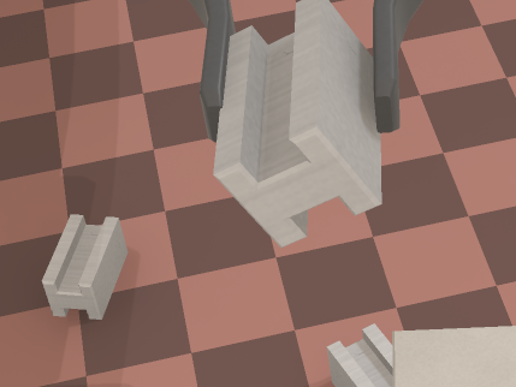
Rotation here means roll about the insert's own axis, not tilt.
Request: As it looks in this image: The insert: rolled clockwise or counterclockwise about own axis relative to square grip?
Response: Counterclockwise
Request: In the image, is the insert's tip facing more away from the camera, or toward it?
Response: Toward
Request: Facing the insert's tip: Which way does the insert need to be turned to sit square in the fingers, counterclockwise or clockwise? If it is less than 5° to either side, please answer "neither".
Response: Clockwise
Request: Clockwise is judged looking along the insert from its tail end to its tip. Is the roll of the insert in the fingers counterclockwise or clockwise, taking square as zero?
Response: Clockwise
